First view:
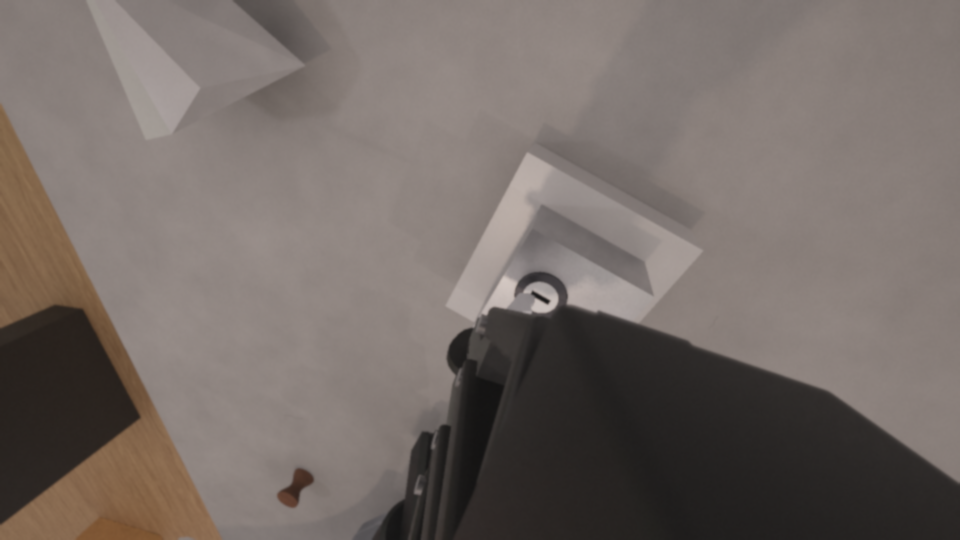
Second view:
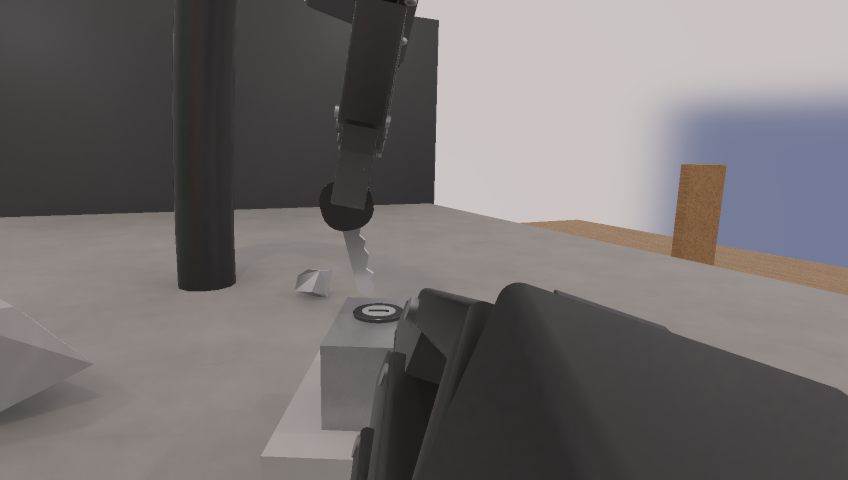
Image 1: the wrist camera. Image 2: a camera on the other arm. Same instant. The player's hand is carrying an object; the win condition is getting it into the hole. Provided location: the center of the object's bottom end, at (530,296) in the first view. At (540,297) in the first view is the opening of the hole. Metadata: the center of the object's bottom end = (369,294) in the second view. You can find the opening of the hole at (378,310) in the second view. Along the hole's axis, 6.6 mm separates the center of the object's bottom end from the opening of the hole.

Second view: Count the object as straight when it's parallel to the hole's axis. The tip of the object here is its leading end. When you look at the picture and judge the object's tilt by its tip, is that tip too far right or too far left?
The tip is too far right.
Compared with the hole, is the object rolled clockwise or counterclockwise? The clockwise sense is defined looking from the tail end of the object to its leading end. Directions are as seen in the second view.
Counterclockwise
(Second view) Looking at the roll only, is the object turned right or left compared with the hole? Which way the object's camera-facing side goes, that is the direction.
Right
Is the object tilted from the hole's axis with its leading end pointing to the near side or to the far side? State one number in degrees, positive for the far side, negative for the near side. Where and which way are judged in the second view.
7
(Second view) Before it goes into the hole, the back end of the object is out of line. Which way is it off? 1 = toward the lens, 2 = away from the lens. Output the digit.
1
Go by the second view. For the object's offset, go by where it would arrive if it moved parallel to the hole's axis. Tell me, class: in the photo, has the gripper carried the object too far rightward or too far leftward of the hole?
It has carried it too far leftward.
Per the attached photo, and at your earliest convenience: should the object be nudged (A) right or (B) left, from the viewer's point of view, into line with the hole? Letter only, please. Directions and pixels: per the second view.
A
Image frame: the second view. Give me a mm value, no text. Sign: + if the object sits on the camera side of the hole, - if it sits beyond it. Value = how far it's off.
-2.3
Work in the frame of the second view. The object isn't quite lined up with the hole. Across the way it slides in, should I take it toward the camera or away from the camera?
toward
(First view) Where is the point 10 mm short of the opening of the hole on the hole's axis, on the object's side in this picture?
(537,310)
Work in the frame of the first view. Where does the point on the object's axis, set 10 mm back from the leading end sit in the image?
(520,309)
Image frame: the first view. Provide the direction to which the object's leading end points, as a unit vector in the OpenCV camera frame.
[0.48, -0.42, 0.77]
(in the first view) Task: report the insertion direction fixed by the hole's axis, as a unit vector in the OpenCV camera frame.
[0.25, -0.43, 0.87]
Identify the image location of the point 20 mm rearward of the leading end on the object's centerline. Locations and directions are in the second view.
(358,251)
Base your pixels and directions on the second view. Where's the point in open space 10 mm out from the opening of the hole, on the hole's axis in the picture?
(378,288)
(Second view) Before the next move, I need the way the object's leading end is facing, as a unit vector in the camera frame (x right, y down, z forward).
[0.20, 0.93, 0.30]
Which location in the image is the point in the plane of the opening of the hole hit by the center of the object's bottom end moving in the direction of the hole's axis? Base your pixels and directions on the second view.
(368,308)
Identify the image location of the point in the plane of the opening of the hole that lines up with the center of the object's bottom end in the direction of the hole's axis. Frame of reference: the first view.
(533,289)
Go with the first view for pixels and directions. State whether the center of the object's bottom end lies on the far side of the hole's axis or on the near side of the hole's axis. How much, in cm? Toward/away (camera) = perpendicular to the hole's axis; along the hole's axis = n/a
0.31 cm to the near side
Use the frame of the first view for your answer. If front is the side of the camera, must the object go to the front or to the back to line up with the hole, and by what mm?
To the back, 3.1 mm.
